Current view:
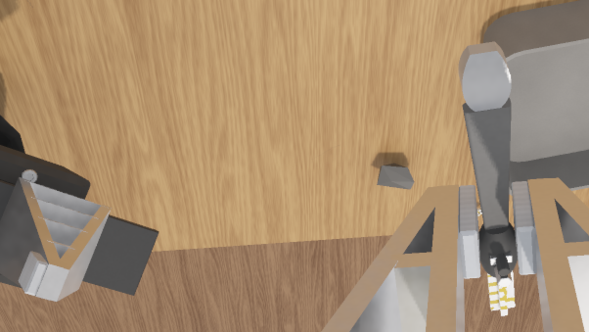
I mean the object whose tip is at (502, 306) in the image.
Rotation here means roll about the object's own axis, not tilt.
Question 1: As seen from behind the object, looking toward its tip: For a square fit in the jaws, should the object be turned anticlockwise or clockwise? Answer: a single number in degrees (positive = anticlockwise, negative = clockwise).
-7
